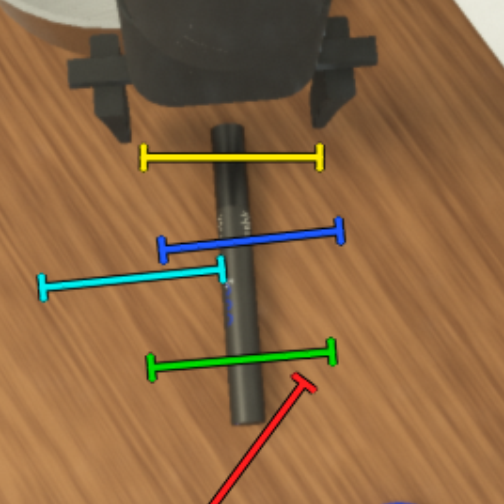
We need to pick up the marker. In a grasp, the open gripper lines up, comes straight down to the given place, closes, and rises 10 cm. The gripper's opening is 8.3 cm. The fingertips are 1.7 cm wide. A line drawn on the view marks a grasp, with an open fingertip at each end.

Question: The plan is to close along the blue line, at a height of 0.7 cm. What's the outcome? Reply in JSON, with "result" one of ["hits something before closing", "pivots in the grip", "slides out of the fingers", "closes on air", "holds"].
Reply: {"result": "holds"}
